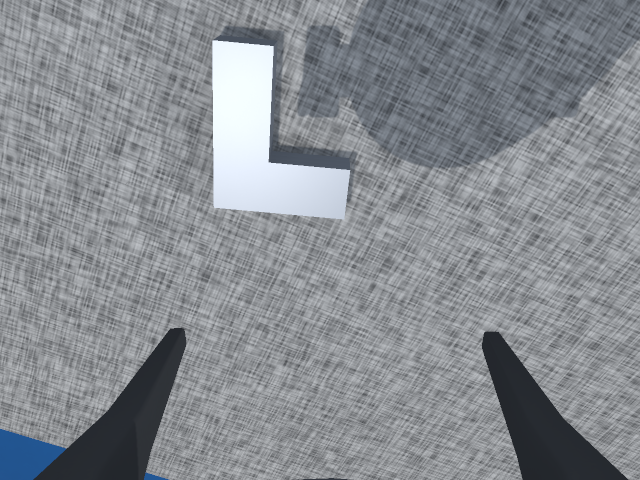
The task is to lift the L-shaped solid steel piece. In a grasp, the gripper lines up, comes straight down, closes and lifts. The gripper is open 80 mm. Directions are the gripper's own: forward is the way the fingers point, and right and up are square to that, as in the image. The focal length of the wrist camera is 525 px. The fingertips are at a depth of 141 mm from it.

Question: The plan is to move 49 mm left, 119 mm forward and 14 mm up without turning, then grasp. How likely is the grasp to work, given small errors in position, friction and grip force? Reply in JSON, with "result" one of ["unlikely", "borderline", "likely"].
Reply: {"result": "borderline"}

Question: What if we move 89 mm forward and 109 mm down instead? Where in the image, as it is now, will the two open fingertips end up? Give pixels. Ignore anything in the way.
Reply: [255, 395] and [410, 397]

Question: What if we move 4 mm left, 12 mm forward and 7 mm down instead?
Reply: [184, 329] and [454, 332]

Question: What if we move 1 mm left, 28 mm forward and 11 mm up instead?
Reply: [200, 249] and [462, 251]
